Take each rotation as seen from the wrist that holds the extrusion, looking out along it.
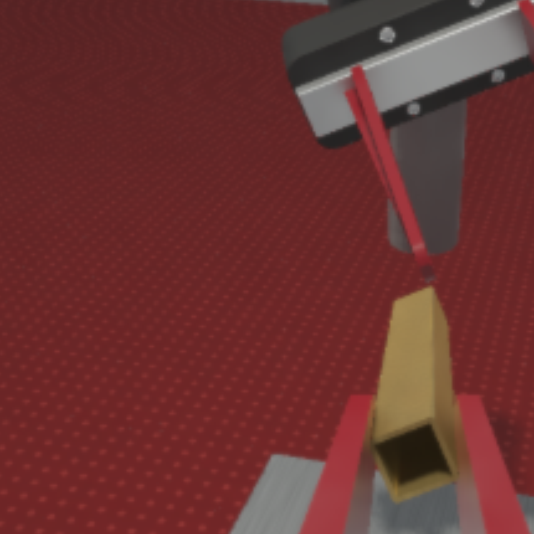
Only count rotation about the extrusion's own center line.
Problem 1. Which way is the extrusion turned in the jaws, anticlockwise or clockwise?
anticlockwise
